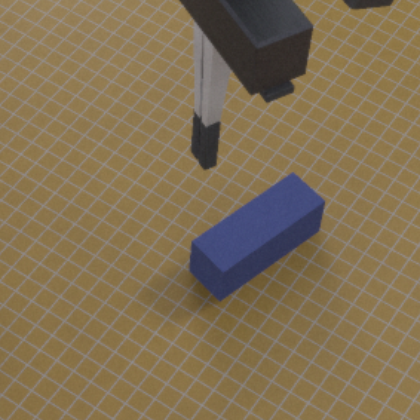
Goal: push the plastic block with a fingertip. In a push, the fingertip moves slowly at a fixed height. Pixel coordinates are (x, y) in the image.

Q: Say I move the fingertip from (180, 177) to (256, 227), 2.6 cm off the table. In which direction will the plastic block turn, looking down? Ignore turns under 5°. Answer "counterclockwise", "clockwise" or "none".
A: none
